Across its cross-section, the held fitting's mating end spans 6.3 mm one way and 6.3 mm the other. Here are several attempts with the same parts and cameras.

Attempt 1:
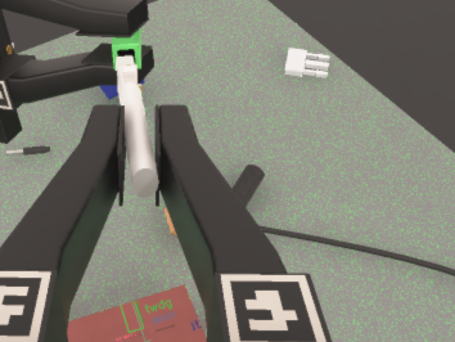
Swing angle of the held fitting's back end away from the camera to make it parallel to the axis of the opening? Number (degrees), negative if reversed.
1
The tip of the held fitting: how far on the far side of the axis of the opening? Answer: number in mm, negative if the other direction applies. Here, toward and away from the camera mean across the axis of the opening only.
1.1
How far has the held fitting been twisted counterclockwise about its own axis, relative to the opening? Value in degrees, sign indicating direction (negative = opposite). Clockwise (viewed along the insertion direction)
-3
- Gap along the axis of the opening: 3.0 mm

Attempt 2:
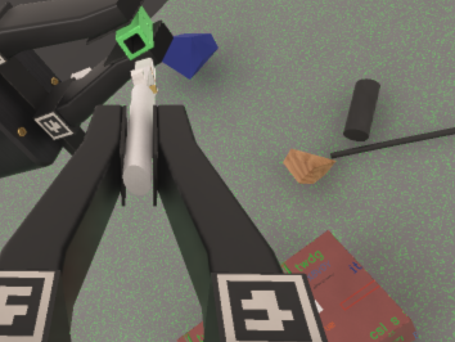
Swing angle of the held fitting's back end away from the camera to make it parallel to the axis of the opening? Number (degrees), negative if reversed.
4
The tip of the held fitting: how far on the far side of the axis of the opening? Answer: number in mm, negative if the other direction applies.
6.8
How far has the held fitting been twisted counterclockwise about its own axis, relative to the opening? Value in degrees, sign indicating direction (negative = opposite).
-14
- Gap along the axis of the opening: 5.7 mm

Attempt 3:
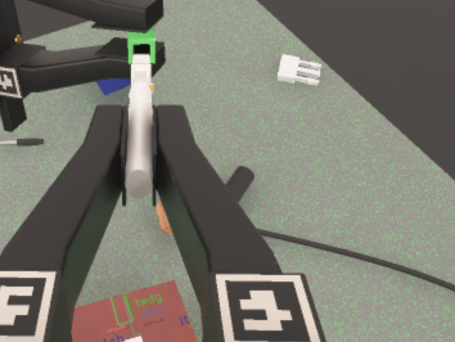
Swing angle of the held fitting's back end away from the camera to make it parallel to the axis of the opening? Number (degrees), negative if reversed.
0
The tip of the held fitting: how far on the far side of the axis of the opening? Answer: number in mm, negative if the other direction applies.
0.0
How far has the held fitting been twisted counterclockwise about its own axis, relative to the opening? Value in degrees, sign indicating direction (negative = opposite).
0
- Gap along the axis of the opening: 8.5 mm

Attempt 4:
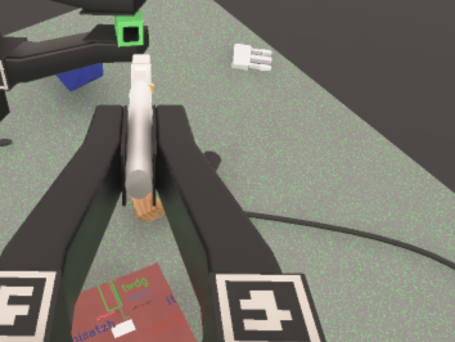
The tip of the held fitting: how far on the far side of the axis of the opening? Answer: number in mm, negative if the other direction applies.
2.3
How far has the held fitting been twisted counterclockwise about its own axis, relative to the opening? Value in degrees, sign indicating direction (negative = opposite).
0
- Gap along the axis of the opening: 21.5 mm

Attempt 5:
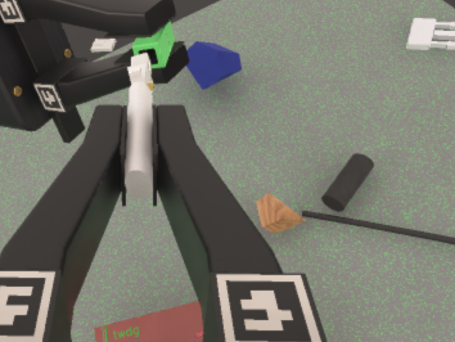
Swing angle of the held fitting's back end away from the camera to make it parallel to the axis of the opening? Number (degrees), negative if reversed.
7
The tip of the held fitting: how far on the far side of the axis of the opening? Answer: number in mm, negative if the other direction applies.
1.5
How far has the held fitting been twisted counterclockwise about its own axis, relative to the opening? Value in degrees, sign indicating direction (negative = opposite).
2
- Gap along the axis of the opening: 2.5 mm
